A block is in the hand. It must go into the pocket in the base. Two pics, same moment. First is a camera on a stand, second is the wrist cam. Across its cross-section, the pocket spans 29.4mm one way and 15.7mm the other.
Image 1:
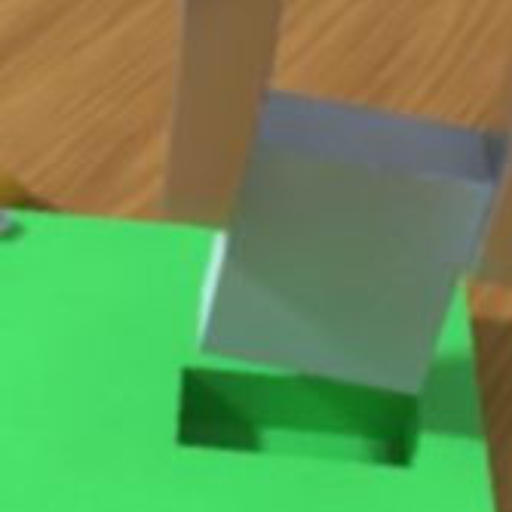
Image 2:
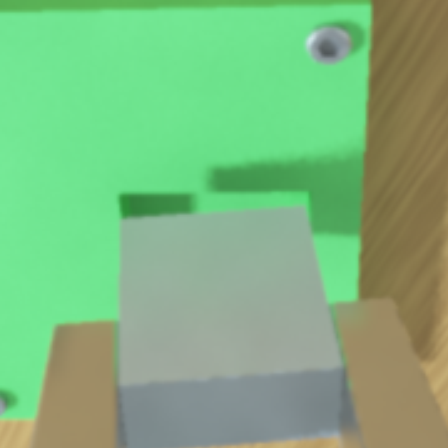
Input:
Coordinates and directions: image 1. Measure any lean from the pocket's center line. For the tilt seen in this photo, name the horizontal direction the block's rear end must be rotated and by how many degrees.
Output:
Left, 7°

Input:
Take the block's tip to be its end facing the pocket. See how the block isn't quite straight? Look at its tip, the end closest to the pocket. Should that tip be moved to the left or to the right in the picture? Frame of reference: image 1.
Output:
Right

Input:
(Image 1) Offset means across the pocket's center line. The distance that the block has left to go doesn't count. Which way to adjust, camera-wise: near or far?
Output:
Near.
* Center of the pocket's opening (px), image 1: [299, 416]
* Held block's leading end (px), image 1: [308, 341]
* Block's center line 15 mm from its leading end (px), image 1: [338, 241]
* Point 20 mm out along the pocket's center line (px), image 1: [319, 282]
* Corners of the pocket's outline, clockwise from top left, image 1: [181, 365], [416, 388], [424, 469], [176, 445]
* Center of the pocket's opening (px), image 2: [215, 231]
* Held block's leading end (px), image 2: [213, 245]
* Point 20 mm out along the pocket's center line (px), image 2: [210, 329]
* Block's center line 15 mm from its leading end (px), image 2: [222, 322]
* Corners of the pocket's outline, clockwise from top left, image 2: [117, 193], [310, 191], [309, 267], [127, 268]
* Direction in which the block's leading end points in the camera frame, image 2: [-0.06, -0.55, 0.83]
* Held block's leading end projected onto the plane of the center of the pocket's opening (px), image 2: [215, 209]
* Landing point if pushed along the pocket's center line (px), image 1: [300, 393]
